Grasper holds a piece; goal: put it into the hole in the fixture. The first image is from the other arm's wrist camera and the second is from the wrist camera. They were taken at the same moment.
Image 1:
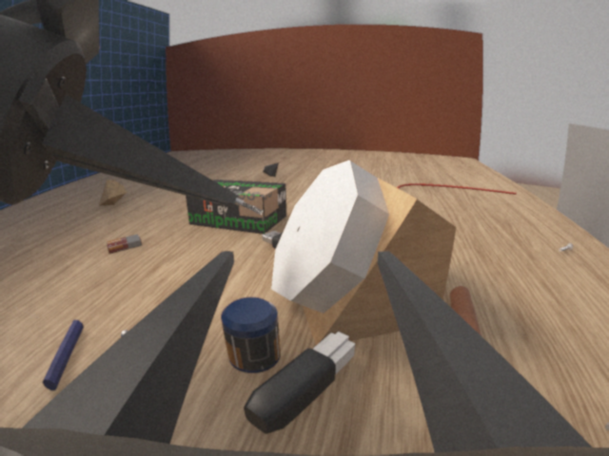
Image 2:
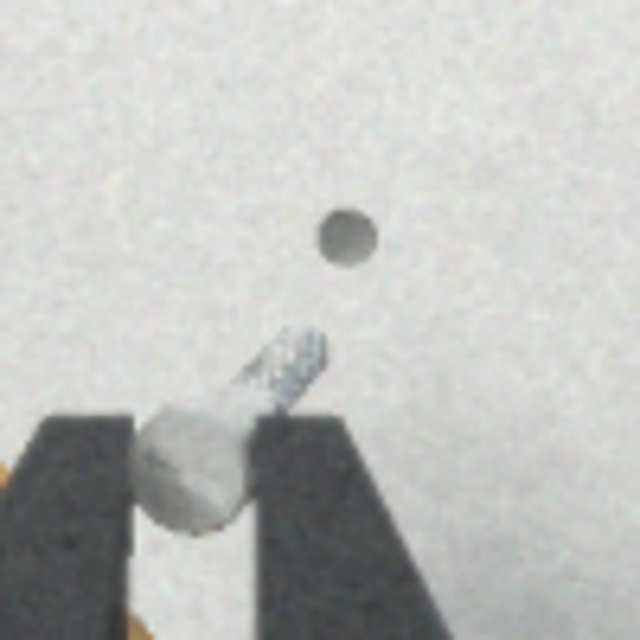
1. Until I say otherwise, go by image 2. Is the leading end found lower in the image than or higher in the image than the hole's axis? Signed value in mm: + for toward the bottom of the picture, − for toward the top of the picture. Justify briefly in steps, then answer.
Leading end at (302, 350), hole at (347, 237)
Gap along the axis ≈ 21.0 mm
Pushed straight in, it lands at (335, 247)
Its miss has a component of 10.3 px toward the bottom of the picture
Scale that way ≈ 16.98 px/mm
Offset = 10.3 / 16.98 = 0.6 mm
Answer: 0.6
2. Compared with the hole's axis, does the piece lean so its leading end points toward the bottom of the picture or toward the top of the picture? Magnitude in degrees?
0°
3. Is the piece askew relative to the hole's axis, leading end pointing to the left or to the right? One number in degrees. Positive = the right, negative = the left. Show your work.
Leading end at (302, 350)
20 mm back along its center line: (186, 474)
If it were straight, that would be at (260, 483)
The difference has a component of 74.7 px to the left
At about 23.47 px/mm, that's 74.7 / 23.47 = 3.2 mm
Its rear end leans asin(3.2 / 20) = 9° that way, so its leading end points to the right
Answer: 9
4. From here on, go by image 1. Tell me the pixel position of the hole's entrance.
(298, 229)
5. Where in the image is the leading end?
(261, 212)
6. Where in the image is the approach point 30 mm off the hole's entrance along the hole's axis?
(246, 203)
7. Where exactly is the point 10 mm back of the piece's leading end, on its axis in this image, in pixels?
(243, 204)
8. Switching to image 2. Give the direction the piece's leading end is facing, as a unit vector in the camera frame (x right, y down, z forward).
[0.29, -0.22, 0.93]
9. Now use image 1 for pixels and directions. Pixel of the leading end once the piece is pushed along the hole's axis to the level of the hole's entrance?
(297, 230)
